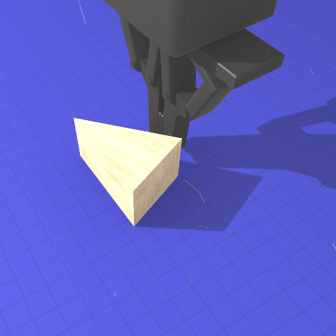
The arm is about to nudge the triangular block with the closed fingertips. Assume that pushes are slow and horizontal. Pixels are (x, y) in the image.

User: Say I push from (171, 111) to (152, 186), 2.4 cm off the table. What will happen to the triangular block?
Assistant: It slides, and turns clockwise by about 60° (seen from above).

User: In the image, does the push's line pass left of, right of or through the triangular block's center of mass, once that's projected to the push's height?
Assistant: Right of it

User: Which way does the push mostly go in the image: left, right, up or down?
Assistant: down
